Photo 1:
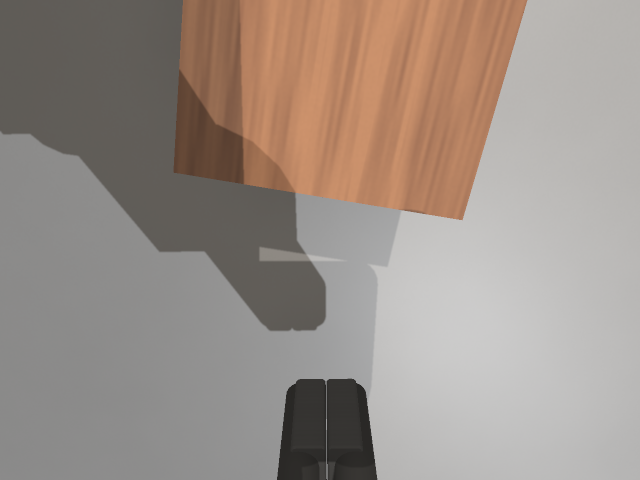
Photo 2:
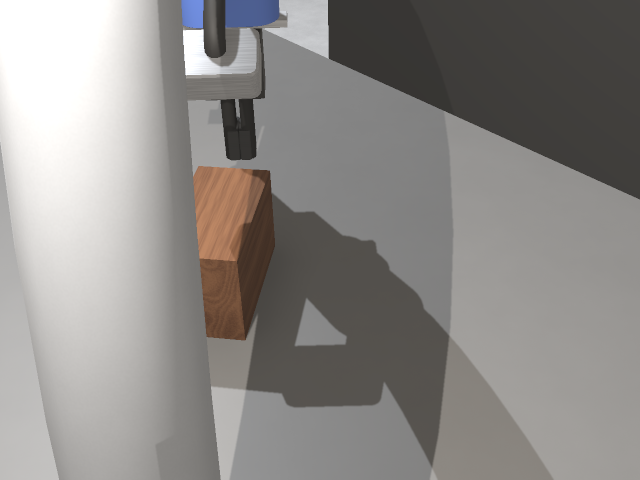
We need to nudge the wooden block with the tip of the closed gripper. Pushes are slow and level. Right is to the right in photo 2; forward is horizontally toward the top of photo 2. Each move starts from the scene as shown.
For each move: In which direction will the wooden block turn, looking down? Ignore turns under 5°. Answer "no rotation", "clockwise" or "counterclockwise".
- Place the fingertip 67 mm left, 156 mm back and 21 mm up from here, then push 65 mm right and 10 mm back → counterclockwise
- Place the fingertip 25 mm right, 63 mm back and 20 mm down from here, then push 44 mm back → clockwise
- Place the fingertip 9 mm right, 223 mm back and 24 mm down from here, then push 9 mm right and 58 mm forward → counterclockwise
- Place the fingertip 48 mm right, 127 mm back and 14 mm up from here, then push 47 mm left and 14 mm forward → counterclockwise
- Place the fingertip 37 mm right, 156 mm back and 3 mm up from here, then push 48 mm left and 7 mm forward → clockwise
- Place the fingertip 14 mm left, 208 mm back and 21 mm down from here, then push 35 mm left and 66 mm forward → clockwise
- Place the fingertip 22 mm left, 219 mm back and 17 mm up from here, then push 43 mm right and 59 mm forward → counterclockwise
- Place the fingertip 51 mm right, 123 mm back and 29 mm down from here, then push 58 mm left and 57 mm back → clockwise
